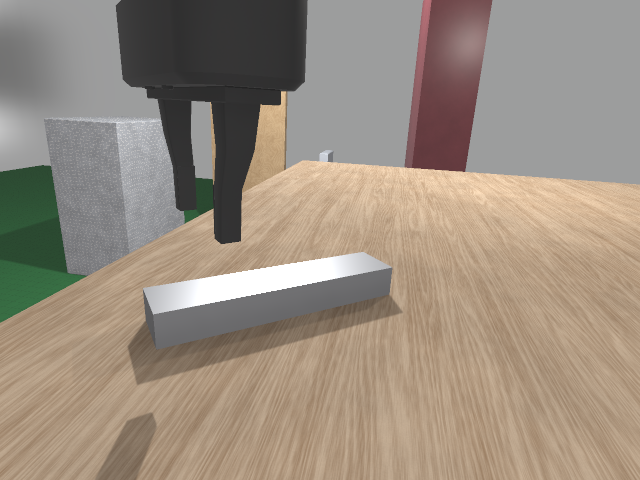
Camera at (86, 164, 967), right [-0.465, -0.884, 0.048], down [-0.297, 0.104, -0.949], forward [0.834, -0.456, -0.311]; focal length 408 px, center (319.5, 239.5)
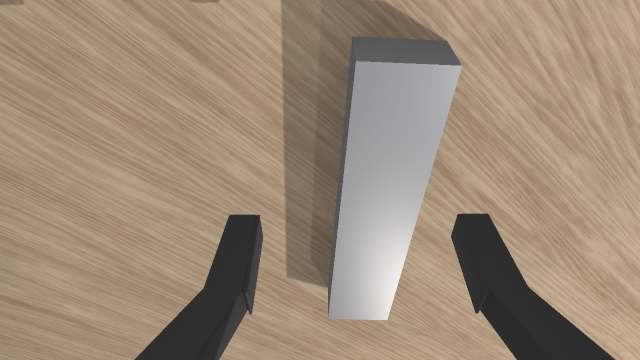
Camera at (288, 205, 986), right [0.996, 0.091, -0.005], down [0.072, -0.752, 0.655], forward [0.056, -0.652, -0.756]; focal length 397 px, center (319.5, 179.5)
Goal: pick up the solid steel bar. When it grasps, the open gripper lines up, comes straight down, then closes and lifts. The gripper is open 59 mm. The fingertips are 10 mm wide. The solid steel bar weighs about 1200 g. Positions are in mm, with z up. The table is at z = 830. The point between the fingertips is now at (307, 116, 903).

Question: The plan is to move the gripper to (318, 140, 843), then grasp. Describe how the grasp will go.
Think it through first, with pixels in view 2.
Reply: Open fingertips: (307, 69) and (462, 68)
Their height above the table: 13 mm
Way in: clear.
The fingers overlap it by 10 mm from their tips.
Width at the pads: 37 mm
Once gripped, the pads press on it head-on.
Weight: about 1200 g
Center of mass: (373, 211), 80 mm horizontally from the middle of where it's gripped
That's more twist than the pads can resist.
Answer: It swings in the fingers, since they grip too far from its center of mass.

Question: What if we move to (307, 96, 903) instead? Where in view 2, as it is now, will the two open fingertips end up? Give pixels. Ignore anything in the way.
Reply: (262, 266) and (435, 266)

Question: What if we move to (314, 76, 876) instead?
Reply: (284, 244) and (423, 243)
